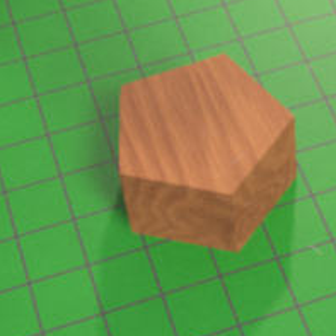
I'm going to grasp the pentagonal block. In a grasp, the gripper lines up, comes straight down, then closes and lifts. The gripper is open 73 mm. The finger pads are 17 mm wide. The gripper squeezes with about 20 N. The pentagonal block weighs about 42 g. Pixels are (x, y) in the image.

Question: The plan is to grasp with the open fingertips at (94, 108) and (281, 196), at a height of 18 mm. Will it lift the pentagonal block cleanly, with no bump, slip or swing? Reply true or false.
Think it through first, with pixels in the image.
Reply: Way in: clear.
The fingers overlap it by 14 mm from their tips.
Width at the pads: 54 mm
Once gripped, the pads press on it head-on.
Weight: about 42 g
Center of mass: (202, 153), 4 mm horizontally from the middle of where it's gripped
The pads can hold that.
Answer: true
